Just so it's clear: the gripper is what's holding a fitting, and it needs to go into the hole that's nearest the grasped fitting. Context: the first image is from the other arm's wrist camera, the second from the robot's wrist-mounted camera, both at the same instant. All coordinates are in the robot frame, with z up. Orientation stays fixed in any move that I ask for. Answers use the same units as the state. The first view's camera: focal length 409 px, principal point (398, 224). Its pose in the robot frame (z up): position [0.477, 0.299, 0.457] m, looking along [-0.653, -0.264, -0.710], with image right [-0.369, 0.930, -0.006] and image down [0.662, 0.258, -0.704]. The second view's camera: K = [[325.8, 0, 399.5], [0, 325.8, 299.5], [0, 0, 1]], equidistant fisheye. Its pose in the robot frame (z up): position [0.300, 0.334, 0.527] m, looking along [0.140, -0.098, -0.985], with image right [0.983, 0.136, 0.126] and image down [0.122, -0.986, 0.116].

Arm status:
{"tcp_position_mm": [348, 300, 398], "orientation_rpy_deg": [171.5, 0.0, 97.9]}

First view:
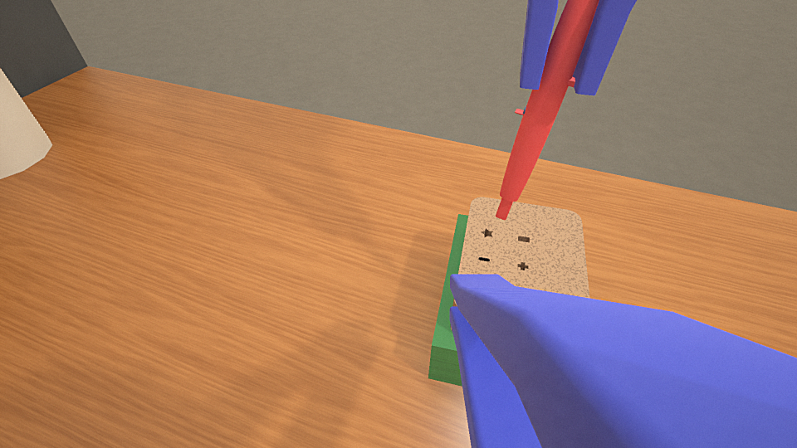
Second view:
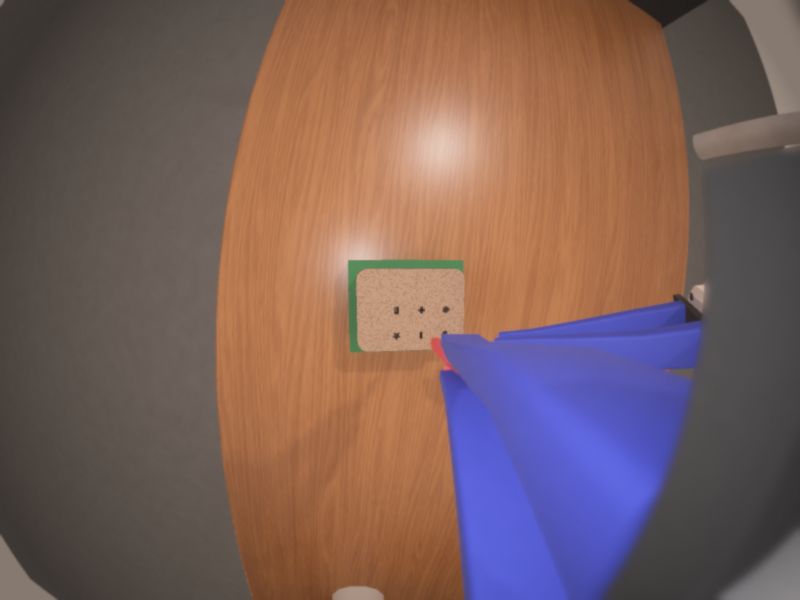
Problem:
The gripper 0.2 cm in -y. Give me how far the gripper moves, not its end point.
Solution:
[0, -2, 0]

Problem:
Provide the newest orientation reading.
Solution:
[171.5, 0.0, 97.9]
